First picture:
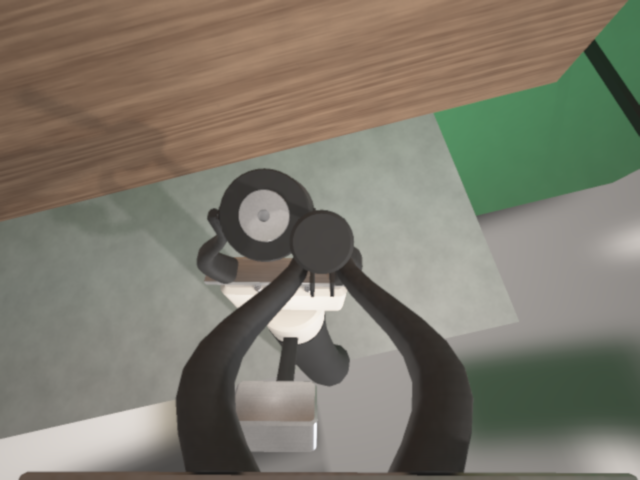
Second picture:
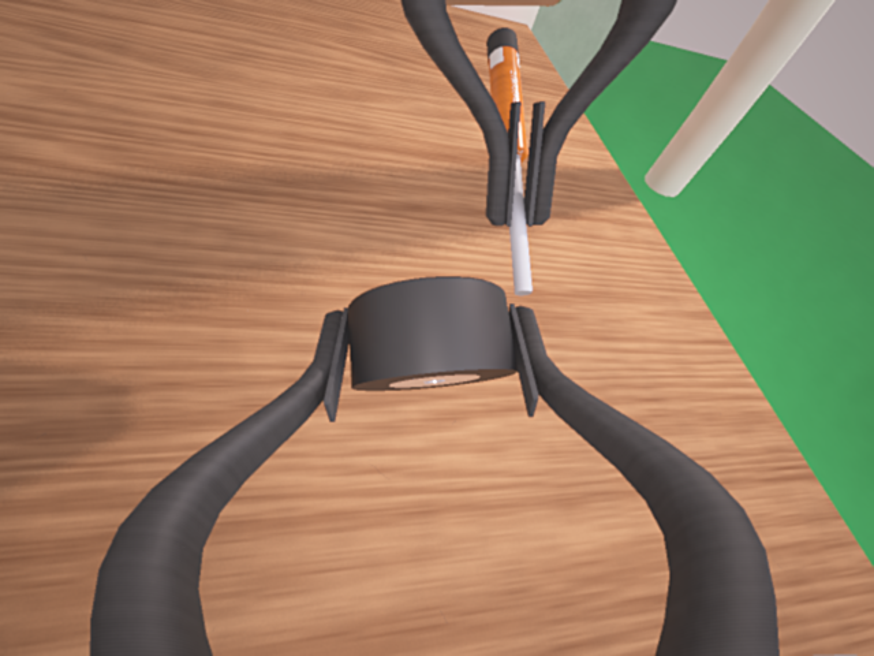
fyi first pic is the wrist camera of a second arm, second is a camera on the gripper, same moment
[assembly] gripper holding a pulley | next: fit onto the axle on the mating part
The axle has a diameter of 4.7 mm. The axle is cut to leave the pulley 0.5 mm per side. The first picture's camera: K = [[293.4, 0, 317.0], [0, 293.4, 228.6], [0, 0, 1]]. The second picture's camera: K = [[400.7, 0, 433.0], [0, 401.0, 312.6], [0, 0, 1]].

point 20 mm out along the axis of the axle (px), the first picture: [321, 219]
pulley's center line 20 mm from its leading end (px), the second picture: [434, 375]

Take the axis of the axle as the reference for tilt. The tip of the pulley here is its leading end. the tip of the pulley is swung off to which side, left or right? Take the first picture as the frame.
left
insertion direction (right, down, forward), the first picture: [-0.01, 0.07, -1.00]

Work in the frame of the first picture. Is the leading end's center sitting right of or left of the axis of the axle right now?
left

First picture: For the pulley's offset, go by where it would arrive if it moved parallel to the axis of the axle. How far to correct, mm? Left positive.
-26.2 mm
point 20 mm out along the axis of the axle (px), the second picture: [529, 366]
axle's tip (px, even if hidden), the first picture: [321, 220]
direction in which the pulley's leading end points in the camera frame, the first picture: [-0.09, 0.07, -0.99]

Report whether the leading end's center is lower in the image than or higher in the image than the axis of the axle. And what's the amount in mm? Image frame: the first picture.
higher, 2.1 mm

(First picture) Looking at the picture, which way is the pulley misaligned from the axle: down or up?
Up
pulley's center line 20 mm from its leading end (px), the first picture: [273, 214]

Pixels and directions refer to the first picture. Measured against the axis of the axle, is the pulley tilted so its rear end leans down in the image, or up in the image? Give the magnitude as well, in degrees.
0°
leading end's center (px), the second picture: [427, 302]
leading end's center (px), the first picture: [263, 215]
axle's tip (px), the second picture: [523, 293]
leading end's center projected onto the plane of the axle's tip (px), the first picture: [263, 215]
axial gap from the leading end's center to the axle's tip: 1.6 mm
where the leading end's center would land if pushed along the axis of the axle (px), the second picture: [427, 297]

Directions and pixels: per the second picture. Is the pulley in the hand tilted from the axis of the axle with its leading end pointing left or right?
left

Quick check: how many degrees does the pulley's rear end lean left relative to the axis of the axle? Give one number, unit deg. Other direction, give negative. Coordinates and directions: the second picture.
-4
